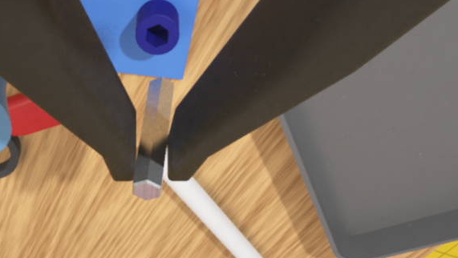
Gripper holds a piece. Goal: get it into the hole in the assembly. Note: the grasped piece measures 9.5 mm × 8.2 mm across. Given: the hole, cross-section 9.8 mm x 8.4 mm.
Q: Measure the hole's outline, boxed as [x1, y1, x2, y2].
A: [145, 24, 169, 47]
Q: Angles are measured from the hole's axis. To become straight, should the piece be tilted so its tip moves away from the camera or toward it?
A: It should be tilted so its tip moves away from the camera.
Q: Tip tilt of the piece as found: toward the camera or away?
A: As found, the tip is tilted 5° toward the camera.
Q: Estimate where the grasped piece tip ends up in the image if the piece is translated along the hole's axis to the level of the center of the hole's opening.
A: (162, 35)
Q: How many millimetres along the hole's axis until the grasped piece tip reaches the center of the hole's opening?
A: 33 mm
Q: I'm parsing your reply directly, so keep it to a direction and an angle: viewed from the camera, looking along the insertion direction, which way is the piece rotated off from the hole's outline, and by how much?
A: counterclockwise 5°
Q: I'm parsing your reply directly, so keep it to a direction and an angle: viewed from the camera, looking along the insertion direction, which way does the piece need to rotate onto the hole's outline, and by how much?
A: clockwise 5°
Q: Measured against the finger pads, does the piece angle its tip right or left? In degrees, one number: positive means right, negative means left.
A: 8
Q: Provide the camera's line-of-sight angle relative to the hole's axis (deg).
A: 30 deg
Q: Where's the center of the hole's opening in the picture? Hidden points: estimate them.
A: (157, 36)
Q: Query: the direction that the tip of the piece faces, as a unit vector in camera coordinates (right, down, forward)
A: [0.13, -0.81, 0.58]
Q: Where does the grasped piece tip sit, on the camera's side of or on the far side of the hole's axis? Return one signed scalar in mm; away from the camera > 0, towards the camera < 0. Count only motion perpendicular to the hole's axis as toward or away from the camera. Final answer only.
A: 0
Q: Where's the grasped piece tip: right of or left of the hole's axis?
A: Right
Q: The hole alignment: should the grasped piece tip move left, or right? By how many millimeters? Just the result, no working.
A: Left, 2 mm
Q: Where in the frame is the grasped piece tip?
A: (161, 86)
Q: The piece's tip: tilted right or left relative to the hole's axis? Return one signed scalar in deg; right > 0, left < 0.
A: 5
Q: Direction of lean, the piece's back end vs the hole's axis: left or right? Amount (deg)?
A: Left, 5 deg
